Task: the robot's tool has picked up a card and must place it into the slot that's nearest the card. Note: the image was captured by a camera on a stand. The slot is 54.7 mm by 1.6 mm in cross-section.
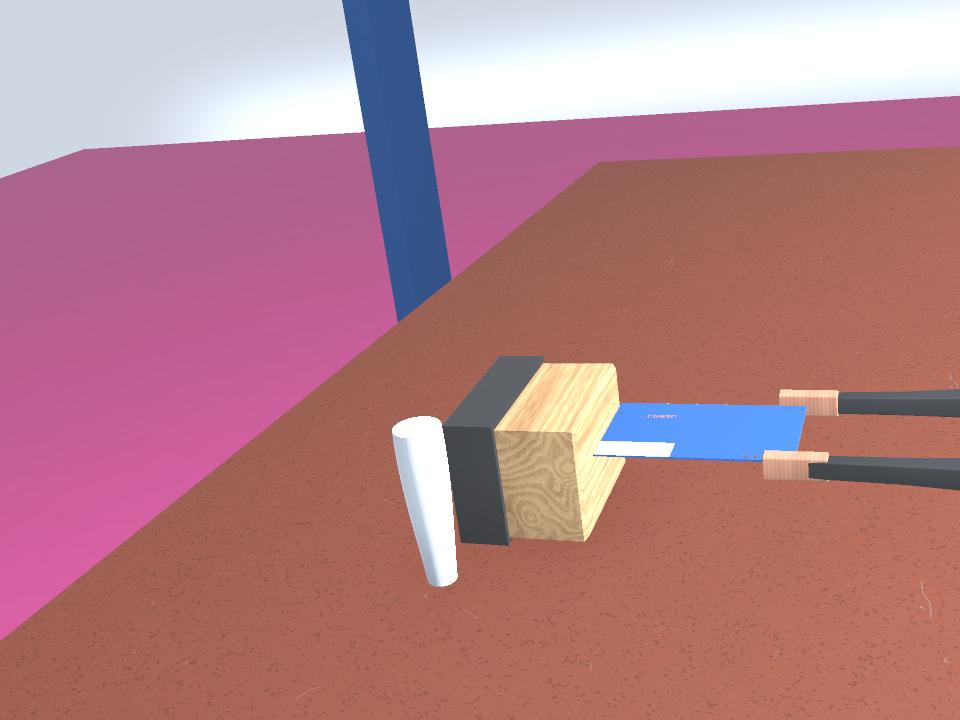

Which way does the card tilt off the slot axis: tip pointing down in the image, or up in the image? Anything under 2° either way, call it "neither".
neither

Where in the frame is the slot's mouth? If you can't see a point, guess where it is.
(601, 428)

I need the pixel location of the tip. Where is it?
(607, 428)

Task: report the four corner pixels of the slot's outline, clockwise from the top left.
(614, 402), (615, 405), (587, 456), (586, 453)

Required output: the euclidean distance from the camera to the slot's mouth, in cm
53.9 cm

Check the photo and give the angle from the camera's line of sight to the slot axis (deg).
75°

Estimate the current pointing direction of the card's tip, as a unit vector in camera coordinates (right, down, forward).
[-0.93, 0.00, 0.36]

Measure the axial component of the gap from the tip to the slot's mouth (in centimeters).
0.3 cm

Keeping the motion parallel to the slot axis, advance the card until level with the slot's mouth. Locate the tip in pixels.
(601, 428)
